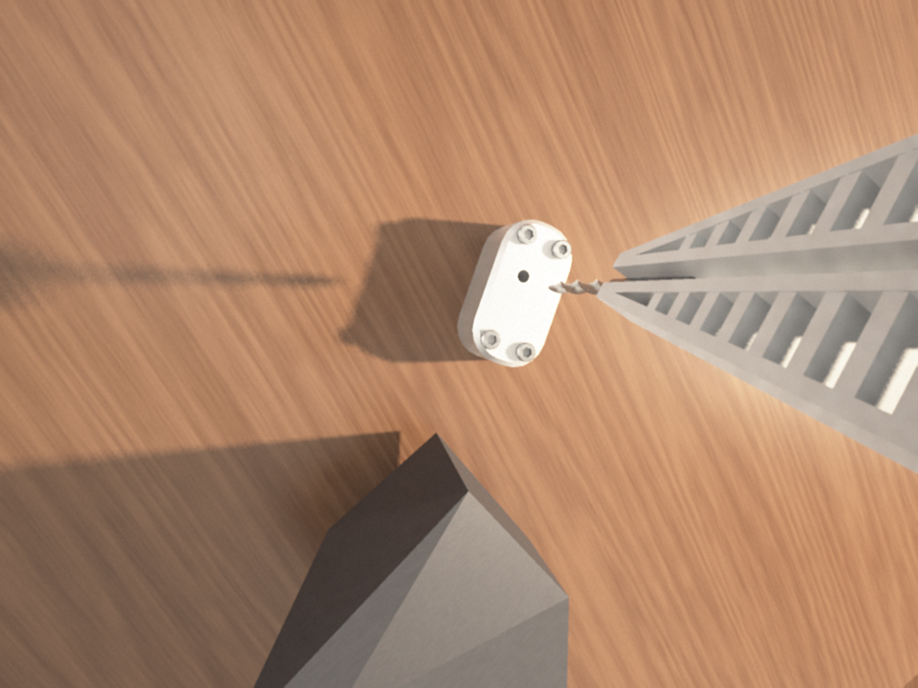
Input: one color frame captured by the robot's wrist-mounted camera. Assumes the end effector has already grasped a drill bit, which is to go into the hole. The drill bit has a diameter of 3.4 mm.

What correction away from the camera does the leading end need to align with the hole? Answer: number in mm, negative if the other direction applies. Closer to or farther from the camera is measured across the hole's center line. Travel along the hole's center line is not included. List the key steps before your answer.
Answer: Leading end at [553, 287], hole at [523, 276]
Gap along the axis ≈ 10.0 mm
Pushed straight in, it lands at [536, 287]
Its miss has a component of 13.1 px away from the camera
Scale that way ≈ 3.35 px/mm
Offset = 13.1 / 3.35 = 3.9 mm
Answer: -3.9
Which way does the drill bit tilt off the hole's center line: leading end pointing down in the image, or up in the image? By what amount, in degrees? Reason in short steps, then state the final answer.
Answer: Leading end at [553, 287]
20 mm back along its center line: [594, 287]
If it were straight, that would be at [595, 286]
The difference has a component of 0.5 px down in the image
At about 4.59 px/mm, that's 0.5 / 4.59 = 0.1 mm
Its back end leans asin(0.1 / 20) = 0° that way
Answer: 0 deg
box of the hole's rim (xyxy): [517, 269, 529, 283]
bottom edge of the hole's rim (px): [523, 283]
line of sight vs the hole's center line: 24 deg
